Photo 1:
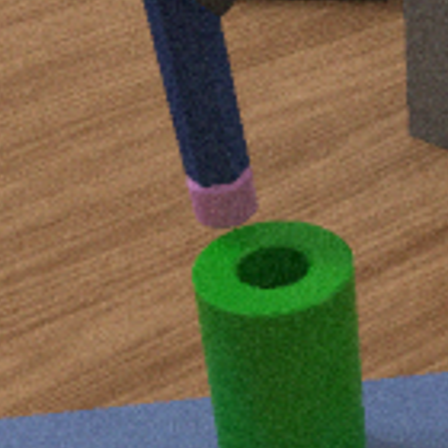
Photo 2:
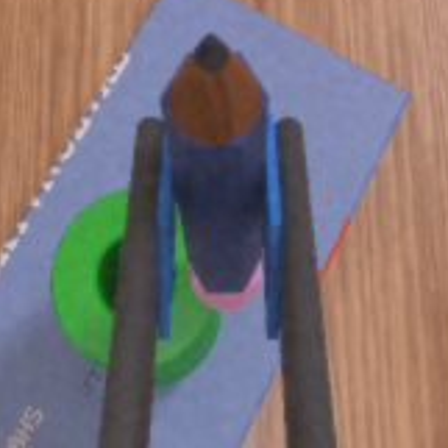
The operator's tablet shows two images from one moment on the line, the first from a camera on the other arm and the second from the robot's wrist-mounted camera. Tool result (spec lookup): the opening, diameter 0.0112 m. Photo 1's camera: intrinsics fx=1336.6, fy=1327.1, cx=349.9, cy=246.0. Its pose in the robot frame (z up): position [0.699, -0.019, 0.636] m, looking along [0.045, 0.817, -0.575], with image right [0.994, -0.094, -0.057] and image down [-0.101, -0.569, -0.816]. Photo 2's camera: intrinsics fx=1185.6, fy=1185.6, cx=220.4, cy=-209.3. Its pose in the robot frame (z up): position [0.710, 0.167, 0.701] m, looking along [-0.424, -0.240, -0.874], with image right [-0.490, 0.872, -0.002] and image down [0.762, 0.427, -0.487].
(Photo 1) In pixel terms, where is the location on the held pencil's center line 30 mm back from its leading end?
[190, 47]
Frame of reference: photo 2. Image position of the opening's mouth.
[135, 275]
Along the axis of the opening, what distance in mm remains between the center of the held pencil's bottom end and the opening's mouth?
3 mm
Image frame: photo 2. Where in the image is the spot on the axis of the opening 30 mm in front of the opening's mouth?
[119, 243]
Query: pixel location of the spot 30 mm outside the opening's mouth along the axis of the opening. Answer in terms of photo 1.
[253, 89]
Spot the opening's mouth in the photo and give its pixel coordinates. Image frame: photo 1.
[272, 264]
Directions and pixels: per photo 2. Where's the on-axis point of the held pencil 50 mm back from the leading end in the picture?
[218, 168]
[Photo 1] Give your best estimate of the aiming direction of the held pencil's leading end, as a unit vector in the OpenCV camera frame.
[0.12, 0.77, 0.62]
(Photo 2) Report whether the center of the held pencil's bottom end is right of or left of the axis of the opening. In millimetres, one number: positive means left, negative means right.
-13
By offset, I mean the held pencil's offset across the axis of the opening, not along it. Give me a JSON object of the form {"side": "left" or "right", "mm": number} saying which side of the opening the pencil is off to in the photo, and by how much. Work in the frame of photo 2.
{"side": "right", "mm": 13}
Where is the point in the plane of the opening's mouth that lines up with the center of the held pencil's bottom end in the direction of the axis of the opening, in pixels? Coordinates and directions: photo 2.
[225, 275]
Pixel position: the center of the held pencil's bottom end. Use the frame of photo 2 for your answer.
[225, 273]
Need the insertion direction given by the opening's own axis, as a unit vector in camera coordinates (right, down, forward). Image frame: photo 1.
[0.06, 0.82, 0.58]
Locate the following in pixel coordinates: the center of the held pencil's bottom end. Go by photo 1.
[227, 213]
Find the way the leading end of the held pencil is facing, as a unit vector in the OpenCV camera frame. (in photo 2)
[0.02, 0.56, 0.83]
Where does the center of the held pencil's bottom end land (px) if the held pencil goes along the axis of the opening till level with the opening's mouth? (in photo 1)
[229, 227]
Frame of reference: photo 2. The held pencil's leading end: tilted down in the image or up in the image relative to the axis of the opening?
down
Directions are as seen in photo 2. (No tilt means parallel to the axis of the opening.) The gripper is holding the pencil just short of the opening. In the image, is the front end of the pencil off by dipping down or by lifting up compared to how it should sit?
down
